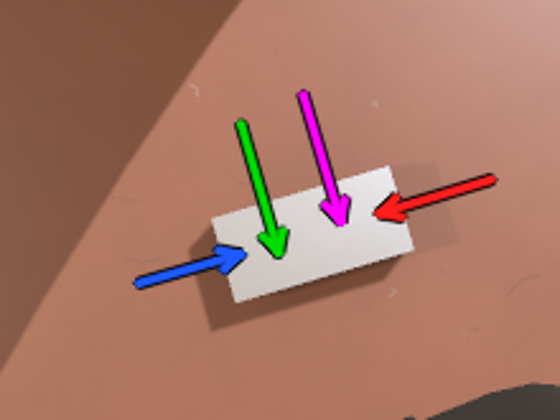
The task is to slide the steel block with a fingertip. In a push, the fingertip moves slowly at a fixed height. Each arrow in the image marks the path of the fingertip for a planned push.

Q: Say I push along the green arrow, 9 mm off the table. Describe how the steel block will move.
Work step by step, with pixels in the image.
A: The push goes from (241, 123) to (278, 253).
In the image, it goes mostly down.
The center of mass is at (312, 233).
The push's line passes left of the center of mass.
Pushing down, left of the center of mass, turns it counterclockwise.
Answer: It slides, and turns counterclockwise by about 35° (seen from above).
